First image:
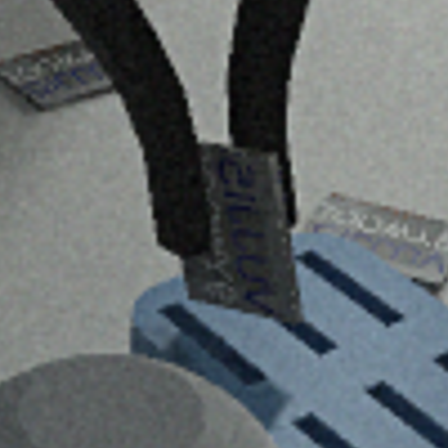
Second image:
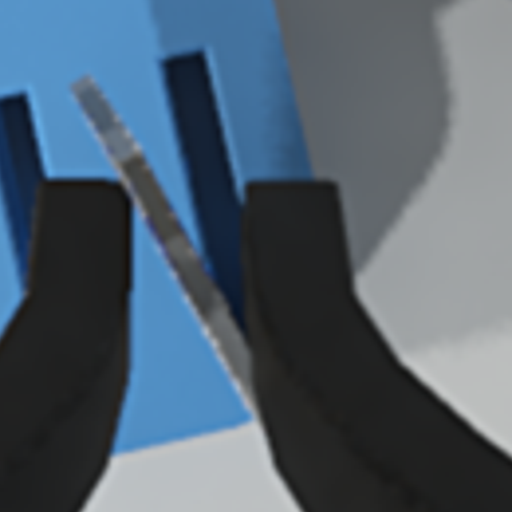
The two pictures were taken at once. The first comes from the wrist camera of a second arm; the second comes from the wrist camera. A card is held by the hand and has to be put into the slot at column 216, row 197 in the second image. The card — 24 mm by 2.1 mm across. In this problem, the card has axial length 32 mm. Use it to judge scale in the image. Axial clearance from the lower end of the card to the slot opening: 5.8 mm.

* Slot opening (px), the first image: (211, 342)
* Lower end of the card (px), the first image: (245, 309)
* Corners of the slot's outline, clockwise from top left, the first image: (159, 310), (177, 303), (266, 376), (248, 384)
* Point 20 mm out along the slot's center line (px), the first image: (219, 248)
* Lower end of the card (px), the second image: (144, 199)
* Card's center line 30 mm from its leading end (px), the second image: (202, 293)
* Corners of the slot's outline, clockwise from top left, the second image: (160, 58), (205, 48), (272, 336), (226, 347)
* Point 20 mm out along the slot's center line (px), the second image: (214, 209)
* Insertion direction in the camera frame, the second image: [0.02, 0.06, 1.00]
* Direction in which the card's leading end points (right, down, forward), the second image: [-0.16, -0.11, 0.98]
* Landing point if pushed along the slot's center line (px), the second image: (147, 196)
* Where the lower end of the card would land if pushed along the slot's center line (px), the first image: (242, 336)
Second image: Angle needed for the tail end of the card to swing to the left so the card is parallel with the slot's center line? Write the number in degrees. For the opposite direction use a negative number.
10
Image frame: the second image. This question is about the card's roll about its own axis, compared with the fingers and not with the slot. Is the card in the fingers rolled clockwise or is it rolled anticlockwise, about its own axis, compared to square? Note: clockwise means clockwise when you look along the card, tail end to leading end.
Anticlockwise
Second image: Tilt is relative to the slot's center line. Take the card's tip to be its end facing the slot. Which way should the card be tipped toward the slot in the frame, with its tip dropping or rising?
dropping
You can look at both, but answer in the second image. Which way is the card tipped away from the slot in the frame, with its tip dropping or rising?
rising
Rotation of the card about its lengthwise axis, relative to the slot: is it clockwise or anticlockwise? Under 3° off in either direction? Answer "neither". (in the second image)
Anticlockwise
